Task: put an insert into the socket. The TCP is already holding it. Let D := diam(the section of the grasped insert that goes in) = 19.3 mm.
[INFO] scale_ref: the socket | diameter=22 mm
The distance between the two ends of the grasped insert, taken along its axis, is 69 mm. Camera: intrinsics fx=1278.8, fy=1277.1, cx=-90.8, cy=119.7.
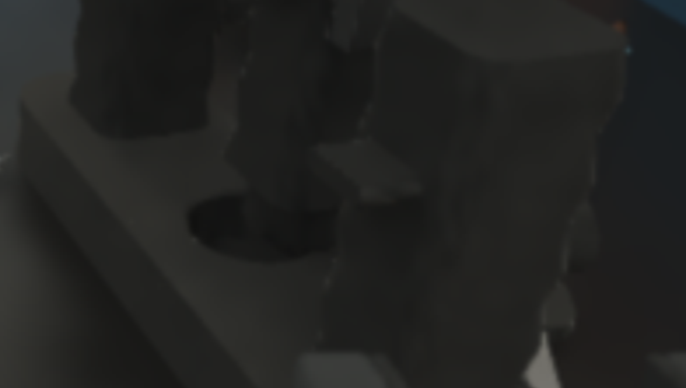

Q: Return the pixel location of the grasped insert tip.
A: (298, 222)
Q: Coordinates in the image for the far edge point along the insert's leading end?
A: (301, 197)
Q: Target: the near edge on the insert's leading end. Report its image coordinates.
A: (294, 248)
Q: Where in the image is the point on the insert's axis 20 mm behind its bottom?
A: (321, 120)
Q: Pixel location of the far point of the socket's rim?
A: (257, 194)
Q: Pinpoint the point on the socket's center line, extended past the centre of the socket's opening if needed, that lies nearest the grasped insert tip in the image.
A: (252, 216)
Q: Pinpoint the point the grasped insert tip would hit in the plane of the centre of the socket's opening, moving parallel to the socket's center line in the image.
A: (296, 230)
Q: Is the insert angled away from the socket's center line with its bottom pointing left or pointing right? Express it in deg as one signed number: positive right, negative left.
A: -2
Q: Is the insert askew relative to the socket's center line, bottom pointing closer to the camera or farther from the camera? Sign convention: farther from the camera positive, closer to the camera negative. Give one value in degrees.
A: -1
